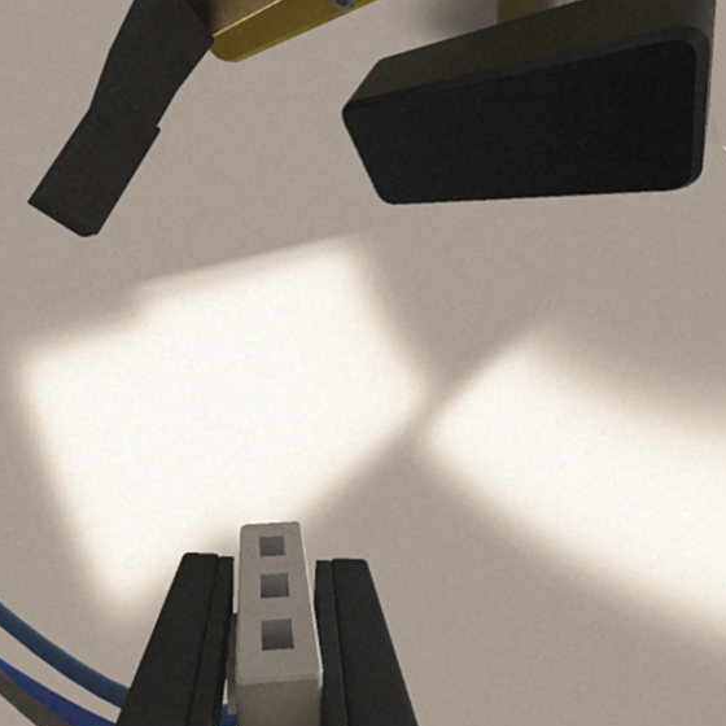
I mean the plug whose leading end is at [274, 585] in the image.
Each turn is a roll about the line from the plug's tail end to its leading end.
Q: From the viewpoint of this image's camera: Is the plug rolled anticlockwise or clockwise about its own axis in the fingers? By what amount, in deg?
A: 4.6 degrees anticlockwise
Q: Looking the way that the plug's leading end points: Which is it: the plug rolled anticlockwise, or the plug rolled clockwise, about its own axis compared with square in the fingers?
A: Clockwise
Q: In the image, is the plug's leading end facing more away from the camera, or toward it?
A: Toward
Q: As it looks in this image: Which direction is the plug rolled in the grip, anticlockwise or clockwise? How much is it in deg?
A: 4.6 degrees anticlockwise
